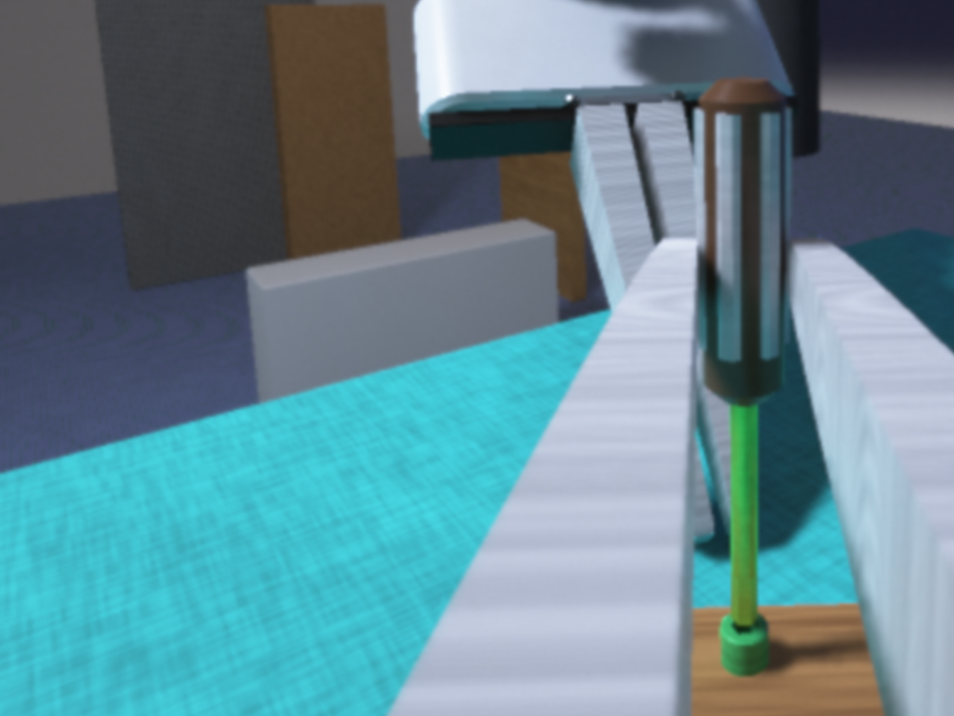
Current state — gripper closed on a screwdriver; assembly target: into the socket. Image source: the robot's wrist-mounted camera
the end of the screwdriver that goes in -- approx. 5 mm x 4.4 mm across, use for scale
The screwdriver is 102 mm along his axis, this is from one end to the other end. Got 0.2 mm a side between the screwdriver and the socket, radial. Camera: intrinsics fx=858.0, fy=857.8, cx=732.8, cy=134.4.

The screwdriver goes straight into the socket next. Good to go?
Yes. It's lined up and straight, so push it straight in.
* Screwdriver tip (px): (744, 618)
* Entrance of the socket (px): (744, 625)
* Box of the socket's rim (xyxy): [731, 616, 758, 634]
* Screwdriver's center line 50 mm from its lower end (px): (743, 368)
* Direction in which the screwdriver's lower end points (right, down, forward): [0.01, 0.99, 0.16]
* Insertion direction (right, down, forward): [0.01, 0.99, 0.16]
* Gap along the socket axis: 1.5 mm
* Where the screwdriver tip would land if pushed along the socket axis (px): (744, 625)
